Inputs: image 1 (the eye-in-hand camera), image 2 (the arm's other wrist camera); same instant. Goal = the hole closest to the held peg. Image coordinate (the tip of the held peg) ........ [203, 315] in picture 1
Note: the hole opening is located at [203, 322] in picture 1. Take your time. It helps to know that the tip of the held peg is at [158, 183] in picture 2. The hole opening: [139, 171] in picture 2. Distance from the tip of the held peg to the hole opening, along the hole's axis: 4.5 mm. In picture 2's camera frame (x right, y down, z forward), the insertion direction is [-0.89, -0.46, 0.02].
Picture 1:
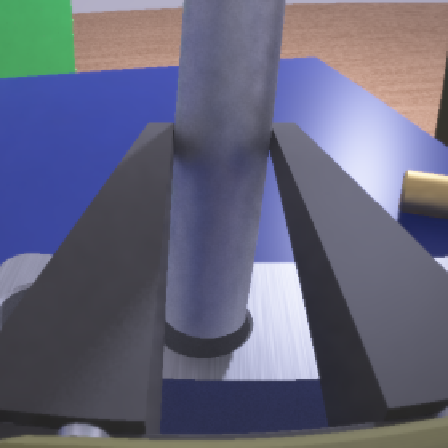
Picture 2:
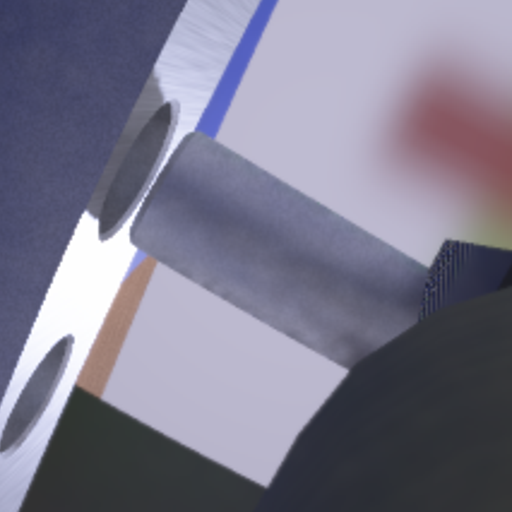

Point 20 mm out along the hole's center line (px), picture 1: [204, 272]
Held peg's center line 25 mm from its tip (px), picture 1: [211, 243]
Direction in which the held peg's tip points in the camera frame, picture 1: [-0.08, 0.97, 0.24]
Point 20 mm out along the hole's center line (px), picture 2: [234, 222]
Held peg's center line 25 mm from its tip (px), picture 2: [275, 253]
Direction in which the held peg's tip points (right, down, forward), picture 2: [-0.85, -0.51, -0.10]
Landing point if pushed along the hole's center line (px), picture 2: [137, 171]
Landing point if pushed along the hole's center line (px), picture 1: [203, 326]

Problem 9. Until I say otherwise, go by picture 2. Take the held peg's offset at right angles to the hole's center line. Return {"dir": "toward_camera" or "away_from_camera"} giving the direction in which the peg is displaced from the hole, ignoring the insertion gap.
{"dir": "toward_camera"}

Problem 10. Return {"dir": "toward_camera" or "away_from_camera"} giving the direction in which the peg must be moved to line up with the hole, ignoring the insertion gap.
{"dir": "away_from_camera"}

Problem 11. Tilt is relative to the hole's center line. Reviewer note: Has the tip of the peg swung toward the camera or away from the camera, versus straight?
The tip has swung 7.4° toward the camera.

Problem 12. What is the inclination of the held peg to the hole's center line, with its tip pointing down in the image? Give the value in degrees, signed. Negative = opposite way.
-2.7
